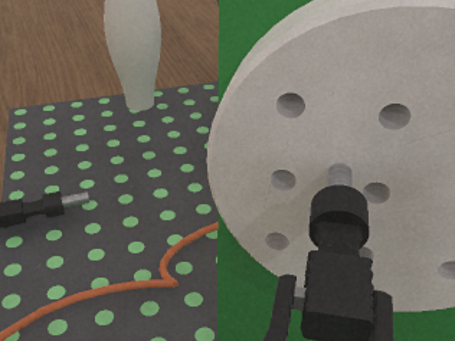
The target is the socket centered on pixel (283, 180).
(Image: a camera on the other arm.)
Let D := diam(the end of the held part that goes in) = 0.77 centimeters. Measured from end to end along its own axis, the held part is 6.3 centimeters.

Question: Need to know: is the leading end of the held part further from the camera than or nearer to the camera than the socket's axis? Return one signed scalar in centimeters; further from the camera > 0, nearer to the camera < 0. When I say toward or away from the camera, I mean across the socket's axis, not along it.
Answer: -0.70

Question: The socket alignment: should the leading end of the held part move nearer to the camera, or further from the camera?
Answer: further

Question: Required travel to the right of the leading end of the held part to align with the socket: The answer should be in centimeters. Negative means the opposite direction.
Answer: -1.76

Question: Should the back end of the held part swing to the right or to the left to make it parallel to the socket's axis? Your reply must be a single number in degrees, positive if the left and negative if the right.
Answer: +2

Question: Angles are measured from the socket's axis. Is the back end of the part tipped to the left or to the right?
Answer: right
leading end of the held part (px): [339, 172]
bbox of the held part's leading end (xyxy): [327, 162, 352, 182]
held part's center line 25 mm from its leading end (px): [338, 222]
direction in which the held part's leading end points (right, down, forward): [0.23, -0.60, 0.77]

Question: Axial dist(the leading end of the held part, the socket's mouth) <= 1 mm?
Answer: yes
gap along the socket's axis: 0.05 cm
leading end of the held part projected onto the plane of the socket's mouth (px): [339, 171]
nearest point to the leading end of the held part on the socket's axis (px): [282, 181]
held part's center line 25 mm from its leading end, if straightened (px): [334, 222]
